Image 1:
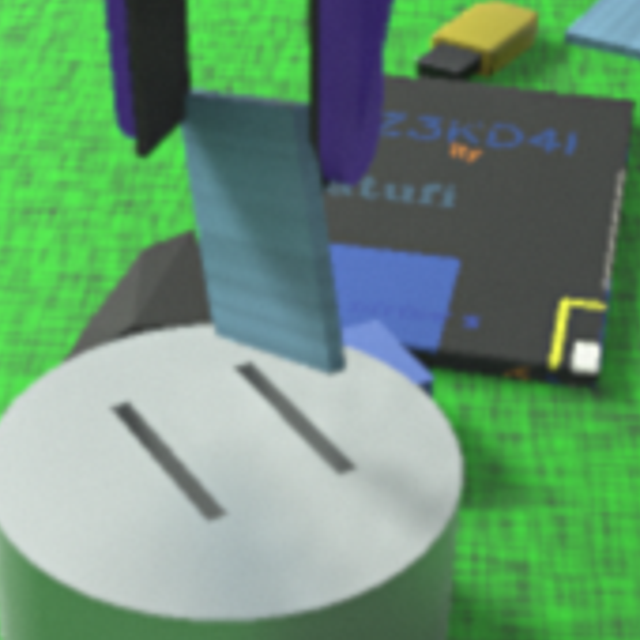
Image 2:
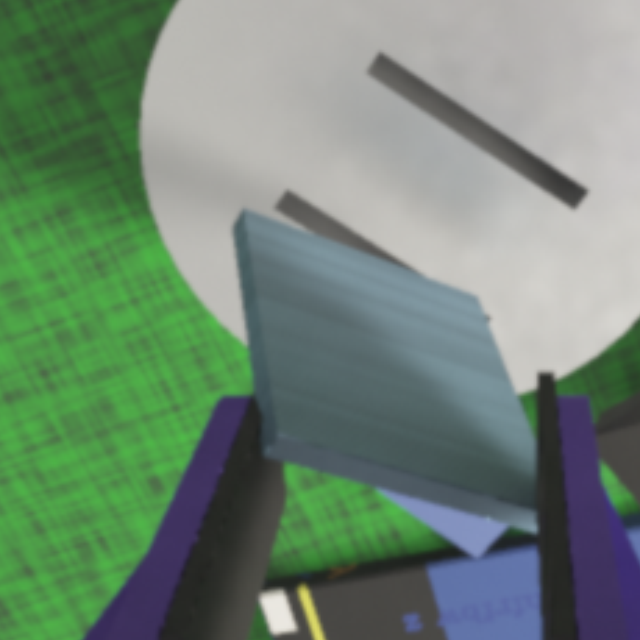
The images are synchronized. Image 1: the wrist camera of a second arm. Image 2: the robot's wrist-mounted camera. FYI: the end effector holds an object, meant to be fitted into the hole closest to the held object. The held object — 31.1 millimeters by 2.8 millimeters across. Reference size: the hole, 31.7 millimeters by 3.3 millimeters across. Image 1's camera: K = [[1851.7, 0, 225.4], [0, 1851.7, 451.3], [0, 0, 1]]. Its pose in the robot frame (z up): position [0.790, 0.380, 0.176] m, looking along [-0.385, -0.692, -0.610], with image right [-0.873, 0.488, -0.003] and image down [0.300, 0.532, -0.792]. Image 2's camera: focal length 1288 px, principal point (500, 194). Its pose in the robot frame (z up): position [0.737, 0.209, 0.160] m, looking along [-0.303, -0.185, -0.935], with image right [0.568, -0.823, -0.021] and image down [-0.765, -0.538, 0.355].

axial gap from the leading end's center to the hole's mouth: 17 mm
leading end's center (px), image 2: (360, 262)
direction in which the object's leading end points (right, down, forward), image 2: [-0.24, -0.52, 0.82]
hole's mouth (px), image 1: (292, 415)
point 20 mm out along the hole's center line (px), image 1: (295, 306)
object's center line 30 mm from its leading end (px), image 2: (408, 436)
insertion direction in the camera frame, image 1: [0.00, 0.79, 0.61]

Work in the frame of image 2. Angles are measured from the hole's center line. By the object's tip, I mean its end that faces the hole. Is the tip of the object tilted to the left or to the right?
The tip is tilted to the left.

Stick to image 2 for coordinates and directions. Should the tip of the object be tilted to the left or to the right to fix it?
The tip should be tilted to the right.
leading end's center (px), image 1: (278, 352)
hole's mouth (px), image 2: (384, 264)
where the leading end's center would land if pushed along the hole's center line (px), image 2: (376, 209)

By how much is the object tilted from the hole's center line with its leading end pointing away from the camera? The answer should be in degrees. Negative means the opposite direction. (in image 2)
-7

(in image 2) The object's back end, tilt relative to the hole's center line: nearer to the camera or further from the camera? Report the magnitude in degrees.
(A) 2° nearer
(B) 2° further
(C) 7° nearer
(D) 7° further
D

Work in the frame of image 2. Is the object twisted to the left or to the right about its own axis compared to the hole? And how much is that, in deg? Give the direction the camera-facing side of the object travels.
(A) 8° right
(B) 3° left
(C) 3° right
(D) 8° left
B
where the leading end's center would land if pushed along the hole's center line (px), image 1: (276, 444)

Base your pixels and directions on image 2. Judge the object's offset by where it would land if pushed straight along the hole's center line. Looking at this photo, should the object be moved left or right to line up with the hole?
It should be moved right.

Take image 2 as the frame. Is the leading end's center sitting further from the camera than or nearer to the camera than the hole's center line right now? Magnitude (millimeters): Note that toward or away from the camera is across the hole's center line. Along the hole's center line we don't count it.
nearer, 7 mm
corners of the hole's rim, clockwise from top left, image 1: (232, 367), (251, 361), (357, 468), (338, 475)

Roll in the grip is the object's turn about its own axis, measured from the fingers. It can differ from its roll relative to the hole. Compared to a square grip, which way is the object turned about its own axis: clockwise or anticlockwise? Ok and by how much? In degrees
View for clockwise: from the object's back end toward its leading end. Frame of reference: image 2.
clockwise, 33°
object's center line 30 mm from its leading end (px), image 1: (246, 148)
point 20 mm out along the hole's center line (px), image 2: (366, 334)
